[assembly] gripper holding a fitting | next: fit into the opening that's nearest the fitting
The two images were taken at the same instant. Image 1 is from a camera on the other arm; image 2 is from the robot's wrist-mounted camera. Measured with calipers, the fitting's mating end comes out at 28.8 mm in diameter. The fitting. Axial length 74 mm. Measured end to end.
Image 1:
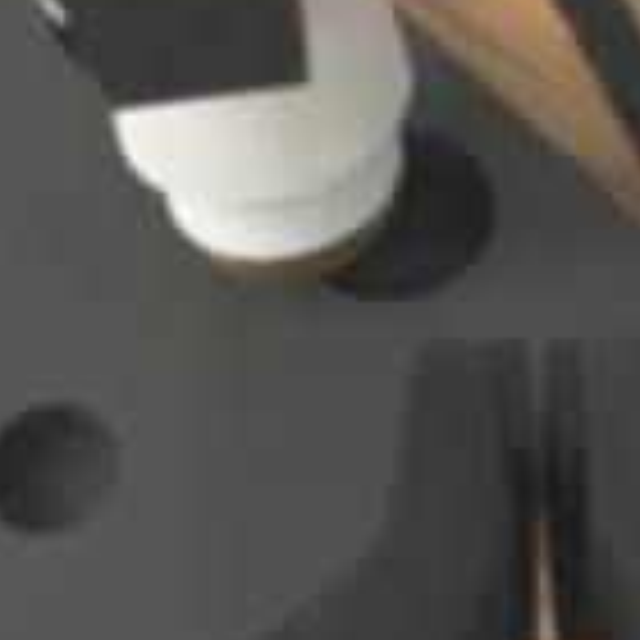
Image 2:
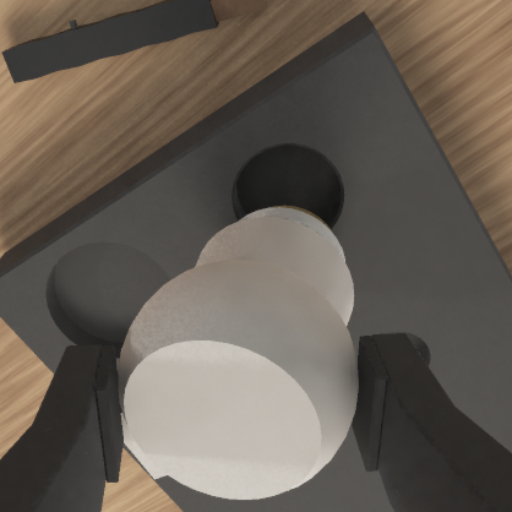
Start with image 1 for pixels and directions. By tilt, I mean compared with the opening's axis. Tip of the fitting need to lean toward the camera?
No

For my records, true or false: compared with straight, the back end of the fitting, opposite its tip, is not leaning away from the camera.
False

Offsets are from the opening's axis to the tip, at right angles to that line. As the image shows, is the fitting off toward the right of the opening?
No

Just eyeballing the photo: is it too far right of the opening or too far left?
It's too far left.

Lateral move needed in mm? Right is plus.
14.0 mm
